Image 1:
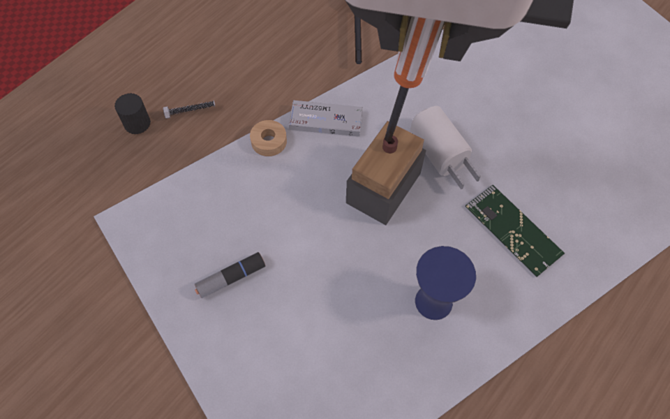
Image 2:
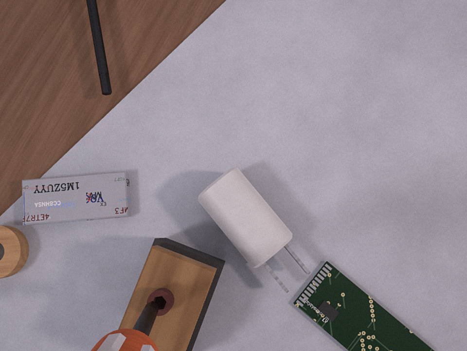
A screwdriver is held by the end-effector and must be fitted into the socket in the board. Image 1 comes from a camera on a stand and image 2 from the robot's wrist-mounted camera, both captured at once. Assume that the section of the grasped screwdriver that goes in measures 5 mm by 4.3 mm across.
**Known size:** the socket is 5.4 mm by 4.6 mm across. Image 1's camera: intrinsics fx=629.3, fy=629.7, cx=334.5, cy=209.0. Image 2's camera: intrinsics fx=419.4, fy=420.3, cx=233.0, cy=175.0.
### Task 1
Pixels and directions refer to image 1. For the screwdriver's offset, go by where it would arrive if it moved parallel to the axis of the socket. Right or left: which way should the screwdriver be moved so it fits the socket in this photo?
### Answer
right
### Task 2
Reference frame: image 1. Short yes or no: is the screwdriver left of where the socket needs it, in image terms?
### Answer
Yes
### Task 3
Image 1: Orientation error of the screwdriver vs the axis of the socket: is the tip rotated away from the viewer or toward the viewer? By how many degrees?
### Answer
away, 2°
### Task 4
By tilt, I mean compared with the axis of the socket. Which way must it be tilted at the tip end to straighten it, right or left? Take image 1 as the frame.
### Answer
right
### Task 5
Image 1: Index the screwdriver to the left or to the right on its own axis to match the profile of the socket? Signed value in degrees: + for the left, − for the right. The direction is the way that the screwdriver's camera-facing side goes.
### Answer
21
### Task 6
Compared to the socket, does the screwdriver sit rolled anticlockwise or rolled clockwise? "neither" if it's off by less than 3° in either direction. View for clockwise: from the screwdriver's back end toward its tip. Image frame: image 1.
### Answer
anticlockwise
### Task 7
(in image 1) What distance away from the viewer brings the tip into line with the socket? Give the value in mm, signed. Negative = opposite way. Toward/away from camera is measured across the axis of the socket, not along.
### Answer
1
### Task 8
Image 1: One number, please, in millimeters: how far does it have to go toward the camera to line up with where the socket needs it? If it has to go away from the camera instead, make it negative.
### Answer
-1 mm
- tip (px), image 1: (387, 138)
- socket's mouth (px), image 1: (390, 141)
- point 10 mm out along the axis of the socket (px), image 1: (392, 131)
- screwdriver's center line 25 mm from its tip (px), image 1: (395, 115)
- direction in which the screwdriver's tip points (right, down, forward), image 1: [-0.10, 0.43, 0.90]
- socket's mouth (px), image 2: (159, 303)
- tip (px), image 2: (152, 307)
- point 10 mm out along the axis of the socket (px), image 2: (154, 307)
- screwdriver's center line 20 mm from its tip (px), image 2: (146, 320)
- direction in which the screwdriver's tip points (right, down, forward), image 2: [-0.10, 0.11, 0.99]
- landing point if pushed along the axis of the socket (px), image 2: (154, 306)
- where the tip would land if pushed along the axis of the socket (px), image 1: (387, 142)
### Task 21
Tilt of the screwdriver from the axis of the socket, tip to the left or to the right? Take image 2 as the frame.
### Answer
left
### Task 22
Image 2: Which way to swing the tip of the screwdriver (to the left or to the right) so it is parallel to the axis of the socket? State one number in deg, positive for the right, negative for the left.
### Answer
6
